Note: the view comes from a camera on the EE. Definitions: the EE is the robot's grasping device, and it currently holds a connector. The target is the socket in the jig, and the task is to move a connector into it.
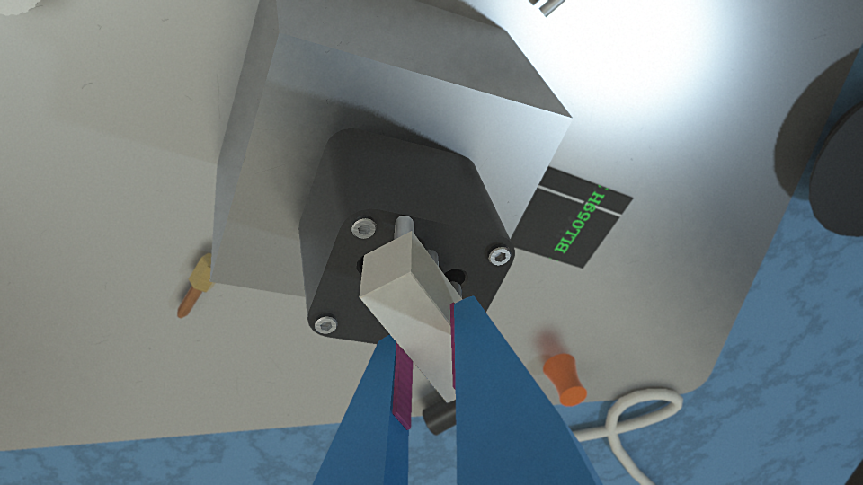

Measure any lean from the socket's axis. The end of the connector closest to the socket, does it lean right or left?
It leans right.
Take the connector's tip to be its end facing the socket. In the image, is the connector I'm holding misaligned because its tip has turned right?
Yes
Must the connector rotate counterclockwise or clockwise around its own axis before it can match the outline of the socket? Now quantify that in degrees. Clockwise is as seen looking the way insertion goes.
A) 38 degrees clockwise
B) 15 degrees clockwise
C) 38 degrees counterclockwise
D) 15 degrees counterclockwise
C
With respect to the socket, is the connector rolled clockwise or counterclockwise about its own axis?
Clockwise
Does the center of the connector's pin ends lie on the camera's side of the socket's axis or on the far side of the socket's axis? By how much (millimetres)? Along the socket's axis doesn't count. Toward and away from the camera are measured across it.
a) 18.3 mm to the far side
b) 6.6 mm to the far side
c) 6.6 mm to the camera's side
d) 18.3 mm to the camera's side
c
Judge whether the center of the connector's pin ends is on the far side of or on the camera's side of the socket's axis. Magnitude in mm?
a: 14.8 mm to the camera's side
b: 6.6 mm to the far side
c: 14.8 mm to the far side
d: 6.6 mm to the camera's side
d
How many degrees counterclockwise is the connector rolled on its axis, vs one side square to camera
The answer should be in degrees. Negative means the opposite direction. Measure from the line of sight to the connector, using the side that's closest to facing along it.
31
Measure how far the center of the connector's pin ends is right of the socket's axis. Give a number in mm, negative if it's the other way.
5.1
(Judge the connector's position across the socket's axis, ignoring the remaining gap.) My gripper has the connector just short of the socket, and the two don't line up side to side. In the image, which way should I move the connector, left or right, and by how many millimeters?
Left, 5.1 mm
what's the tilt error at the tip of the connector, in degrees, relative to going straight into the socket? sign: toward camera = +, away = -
-6°
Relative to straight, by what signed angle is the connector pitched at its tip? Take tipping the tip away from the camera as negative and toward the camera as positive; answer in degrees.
-6°
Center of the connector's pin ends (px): (429, 257)
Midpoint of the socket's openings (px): (413, 272)
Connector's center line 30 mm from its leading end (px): (430, 332)
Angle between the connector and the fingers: 1 degree
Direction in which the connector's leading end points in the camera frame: [-0.01, -0.55, 0.83]
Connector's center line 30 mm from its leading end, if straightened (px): (454, 336)
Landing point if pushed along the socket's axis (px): (426, 249)
